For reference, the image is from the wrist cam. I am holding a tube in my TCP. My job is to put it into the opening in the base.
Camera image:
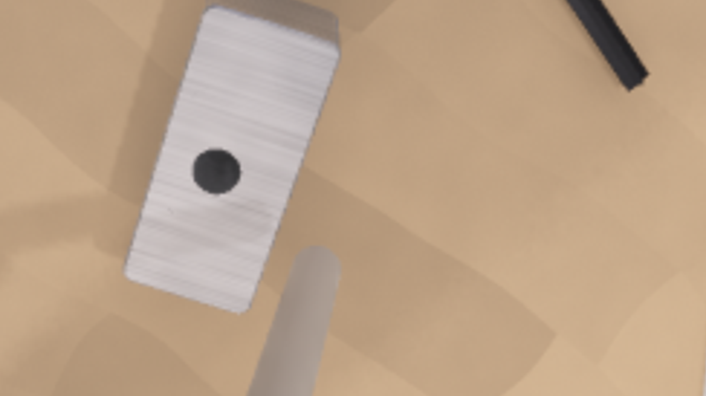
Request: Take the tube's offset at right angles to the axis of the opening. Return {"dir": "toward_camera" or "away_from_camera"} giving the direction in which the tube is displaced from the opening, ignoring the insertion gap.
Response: {"dir": "away_from_camera"}
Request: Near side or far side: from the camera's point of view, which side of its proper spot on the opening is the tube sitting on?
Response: Far side
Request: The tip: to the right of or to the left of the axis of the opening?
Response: Right
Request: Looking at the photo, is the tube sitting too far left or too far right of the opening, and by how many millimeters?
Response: Too far right, 24.0 mm
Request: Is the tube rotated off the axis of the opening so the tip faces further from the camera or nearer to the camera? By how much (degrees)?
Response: 4 degrees further
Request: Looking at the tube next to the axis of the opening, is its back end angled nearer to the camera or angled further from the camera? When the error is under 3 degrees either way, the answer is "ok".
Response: Nearer
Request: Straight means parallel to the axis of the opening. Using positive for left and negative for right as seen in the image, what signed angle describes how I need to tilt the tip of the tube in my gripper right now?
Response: 6°
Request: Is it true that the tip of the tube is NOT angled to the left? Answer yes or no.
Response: yes
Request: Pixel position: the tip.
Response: [316, 269]
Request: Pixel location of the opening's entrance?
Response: [216, 171]
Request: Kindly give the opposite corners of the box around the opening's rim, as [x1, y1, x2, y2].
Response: [192, 148, 240, 194]
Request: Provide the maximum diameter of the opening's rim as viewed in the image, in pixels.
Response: 49
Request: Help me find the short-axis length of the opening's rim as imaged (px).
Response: 46
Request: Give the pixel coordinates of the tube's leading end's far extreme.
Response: [313, 291]
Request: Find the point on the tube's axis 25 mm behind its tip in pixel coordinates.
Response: [303, 314]
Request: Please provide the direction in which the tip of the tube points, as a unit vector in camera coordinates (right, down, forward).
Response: [0.19, -0.38, 0.91]
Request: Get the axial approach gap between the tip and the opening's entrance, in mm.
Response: 44.3
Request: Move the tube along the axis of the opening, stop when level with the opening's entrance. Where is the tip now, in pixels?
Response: [316, 191]
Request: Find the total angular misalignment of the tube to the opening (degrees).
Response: 7
